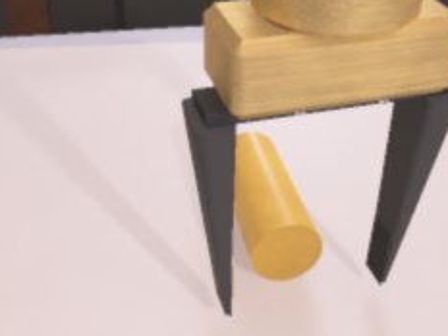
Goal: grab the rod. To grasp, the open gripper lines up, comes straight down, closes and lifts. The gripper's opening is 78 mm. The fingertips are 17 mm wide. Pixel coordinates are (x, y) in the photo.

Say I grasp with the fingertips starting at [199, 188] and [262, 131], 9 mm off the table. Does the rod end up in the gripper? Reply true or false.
false
